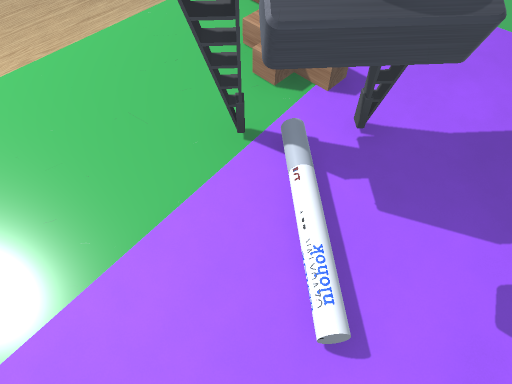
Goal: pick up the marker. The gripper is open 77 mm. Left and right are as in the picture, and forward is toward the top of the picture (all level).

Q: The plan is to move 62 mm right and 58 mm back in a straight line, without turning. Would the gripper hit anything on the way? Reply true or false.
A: true
